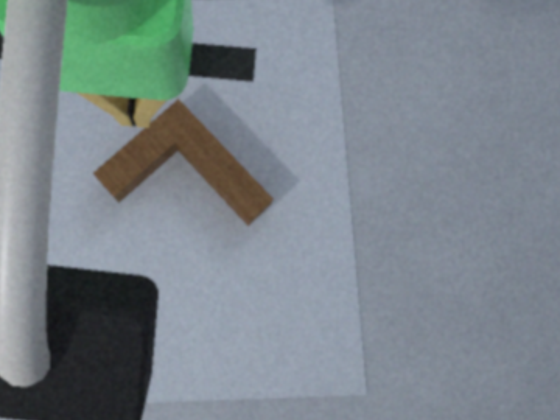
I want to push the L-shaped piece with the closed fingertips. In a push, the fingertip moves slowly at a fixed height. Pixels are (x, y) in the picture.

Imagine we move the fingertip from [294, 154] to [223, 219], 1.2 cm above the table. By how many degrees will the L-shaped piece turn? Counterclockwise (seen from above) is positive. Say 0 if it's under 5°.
-34
